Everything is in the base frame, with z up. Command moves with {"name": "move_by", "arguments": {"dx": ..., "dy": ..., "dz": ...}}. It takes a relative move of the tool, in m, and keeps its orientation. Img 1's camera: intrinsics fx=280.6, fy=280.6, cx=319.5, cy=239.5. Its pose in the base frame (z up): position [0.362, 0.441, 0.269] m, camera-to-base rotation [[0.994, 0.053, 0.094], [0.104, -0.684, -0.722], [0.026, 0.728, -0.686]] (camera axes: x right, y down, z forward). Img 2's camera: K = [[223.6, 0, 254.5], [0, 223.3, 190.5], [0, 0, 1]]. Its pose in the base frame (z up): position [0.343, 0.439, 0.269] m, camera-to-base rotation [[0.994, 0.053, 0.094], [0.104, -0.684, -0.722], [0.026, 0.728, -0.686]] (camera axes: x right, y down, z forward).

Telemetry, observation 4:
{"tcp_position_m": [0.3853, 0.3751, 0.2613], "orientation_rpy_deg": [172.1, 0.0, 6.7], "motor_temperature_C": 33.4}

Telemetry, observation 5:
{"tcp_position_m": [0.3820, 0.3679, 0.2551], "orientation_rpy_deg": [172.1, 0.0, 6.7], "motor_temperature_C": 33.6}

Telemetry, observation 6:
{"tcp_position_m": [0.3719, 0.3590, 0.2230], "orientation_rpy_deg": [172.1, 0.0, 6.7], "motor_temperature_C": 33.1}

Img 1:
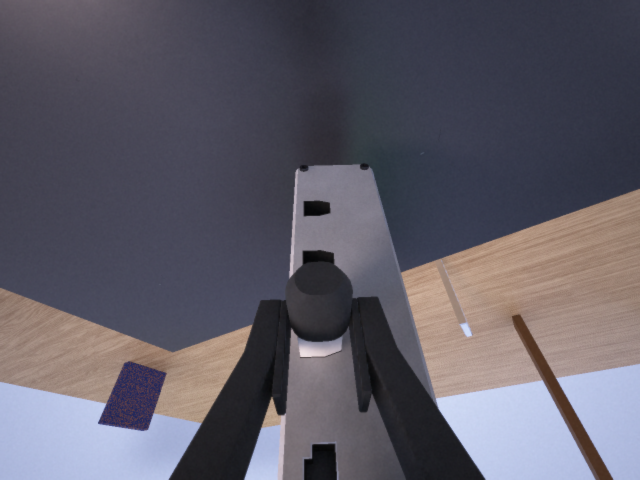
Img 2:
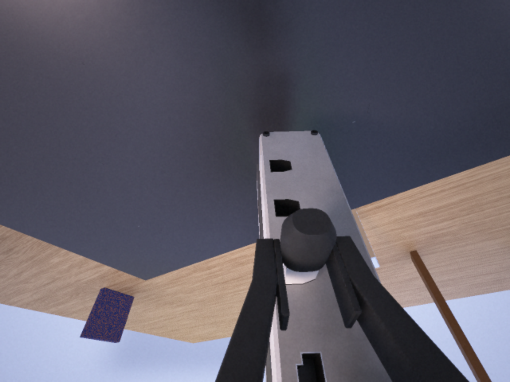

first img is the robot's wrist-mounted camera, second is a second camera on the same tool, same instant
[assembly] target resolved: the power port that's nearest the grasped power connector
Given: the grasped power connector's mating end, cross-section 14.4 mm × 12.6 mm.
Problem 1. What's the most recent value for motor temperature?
33.1 C

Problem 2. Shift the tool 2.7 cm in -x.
{"name": "move_by", "arguments": {"dx": -0.0270, "dy": 0.0000, "dz": 0.0000}}
